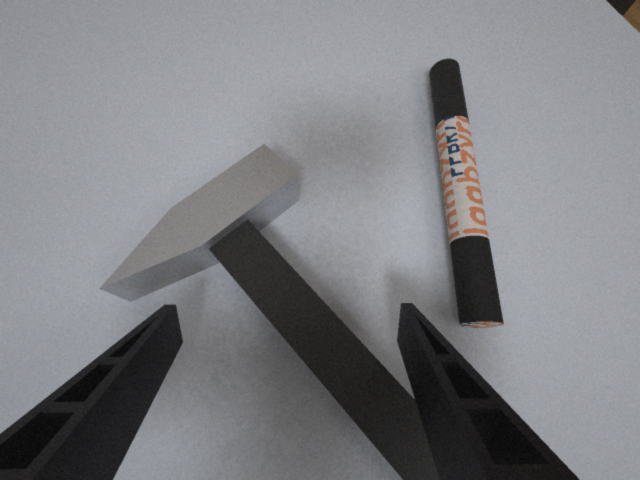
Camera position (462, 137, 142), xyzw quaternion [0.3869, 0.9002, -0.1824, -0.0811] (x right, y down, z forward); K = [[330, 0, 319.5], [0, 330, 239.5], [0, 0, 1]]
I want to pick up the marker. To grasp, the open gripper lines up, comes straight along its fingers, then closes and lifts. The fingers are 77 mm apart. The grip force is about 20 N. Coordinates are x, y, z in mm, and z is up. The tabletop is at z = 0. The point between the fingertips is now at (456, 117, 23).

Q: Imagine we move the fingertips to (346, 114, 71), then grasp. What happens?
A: The fingers miss it, and close on air.
